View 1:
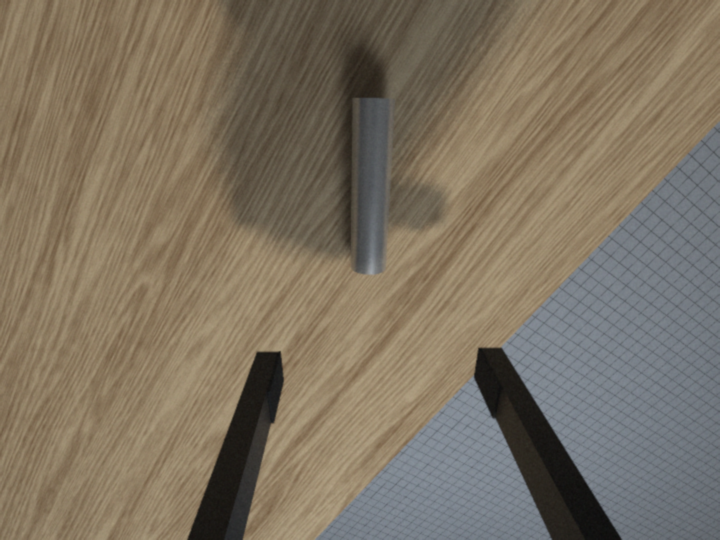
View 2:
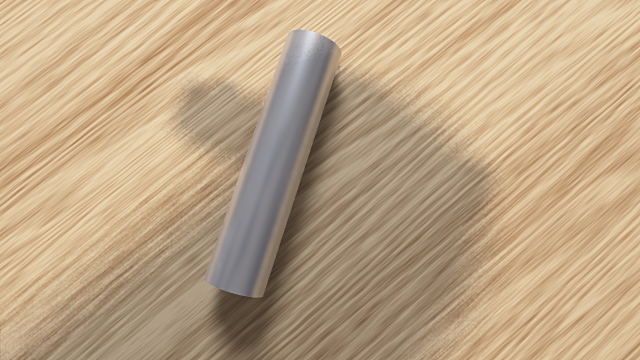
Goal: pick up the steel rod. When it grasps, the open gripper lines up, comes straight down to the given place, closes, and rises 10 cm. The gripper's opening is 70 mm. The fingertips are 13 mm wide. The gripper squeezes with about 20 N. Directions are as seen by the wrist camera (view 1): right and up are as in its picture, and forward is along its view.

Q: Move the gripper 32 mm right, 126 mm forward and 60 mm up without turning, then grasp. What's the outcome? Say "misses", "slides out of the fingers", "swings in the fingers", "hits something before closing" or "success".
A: hits something before closing

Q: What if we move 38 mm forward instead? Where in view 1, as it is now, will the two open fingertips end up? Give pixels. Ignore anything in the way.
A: (299, 345) and (450, 342)

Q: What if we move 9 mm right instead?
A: (307, 366) and (500, 362)

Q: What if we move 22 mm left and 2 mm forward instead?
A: (223, 365) and (415, 361)

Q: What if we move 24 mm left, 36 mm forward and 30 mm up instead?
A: (247, 280) and (400, 278)
